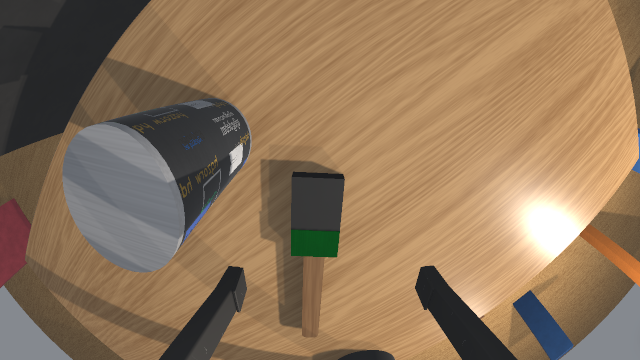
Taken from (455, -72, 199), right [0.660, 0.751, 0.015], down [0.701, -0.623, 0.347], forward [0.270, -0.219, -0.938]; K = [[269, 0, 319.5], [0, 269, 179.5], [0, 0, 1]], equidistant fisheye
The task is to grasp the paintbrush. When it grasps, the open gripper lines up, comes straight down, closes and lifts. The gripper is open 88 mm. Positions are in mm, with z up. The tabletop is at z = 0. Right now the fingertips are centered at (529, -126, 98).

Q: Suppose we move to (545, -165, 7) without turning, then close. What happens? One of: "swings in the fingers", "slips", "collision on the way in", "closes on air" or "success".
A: success

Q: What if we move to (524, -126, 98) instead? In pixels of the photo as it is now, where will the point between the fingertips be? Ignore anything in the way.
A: (327, 276)

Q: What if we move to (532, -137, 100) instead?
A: (321, 297)

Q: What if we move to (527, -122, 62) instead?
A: (332, 236)

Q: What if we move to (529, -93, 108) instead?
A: (393, 256)
